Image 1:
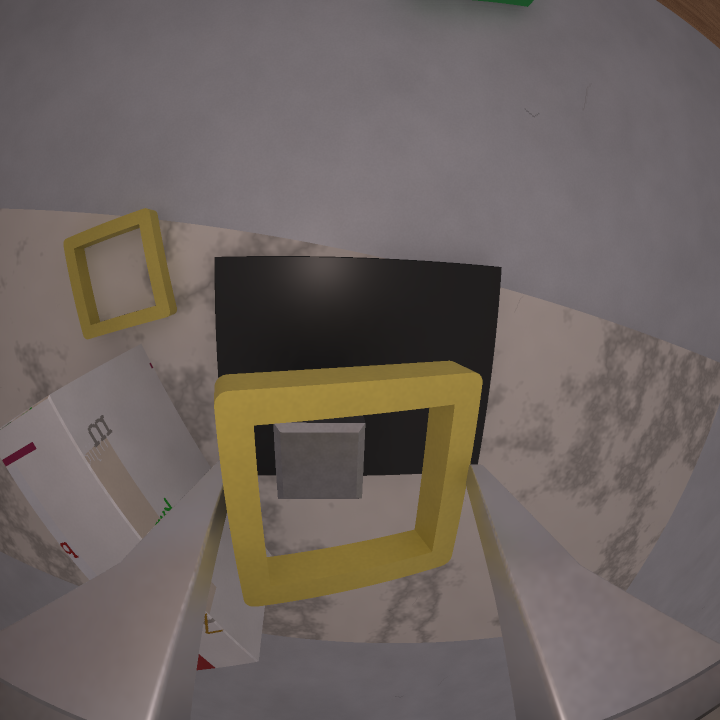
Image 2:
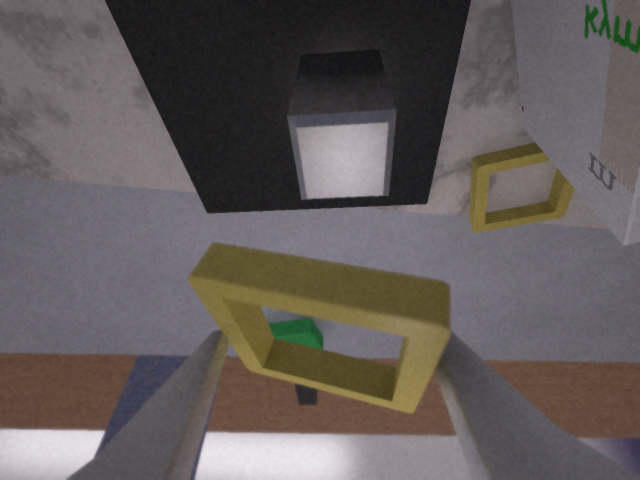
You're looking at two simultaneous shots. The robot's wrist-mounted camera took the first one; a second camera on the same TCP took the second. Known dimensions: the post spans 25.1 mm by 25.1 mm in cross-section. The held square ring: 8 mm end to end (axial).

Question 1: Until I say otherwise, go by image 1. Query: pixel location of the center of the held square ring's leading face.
(344,479)

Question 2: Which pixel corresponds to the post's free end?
(319,466)

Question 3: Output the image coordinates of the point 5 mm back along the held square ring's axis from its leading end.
(353,494)

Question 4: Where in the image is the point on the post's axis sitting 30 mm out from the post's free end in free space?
(320,535)

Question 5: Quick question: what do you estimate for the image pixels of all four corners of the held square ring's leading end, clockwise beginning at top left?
(213,374), (458,359), (432,541), (240,578)

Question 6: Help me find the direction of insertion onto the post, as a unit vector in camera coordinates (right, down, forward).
[-0.09, -0.25, 0.96]

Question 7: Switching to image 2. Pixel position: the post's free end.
(343,164)

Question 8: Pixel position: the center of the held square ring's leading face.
(328,321)

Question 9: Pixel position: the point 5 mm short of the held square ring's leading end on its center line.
(321,342)

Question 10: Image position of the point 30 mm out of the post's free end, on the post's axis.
(346,255)

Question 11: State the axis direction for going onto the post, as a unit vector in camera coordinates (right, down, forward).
[0.01, -0.73, 0.68]

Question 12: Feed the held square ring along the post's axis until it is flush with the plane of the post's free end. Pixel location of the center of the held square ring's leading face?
(329,214)

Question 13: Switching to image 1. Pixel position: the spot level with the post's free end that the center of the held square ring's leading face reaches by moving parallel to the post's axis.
(336,410)

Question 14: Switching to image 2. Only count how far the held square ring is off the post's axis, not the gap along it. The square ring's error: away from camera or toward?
Away from the camera.

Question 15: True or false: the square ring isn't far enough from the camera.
False

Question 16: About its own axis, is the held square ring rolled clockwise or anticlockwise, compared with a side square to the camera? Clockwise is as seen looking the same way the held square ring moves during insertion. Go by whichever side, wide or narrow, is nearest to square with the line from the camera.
Anticlockwise

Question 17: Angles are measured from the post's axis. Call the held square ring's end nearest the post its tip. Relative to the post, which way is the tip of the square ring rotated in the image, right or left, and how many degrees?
Right, 14 degrees

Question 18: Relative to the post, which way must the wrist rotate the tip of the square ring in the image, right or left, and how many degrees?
Left, 14 degrees

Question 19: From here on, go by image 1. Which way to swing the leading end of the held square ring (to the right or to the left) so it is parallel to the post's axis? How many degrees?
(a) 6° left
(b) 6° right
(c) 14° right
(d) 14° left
c

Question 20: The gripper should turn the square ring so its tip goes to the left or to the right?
So the tip goes to the right.

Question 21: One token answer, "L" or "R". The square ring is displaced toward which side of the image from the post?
R

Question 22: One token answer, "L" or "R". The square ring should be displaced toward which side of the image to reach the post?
L
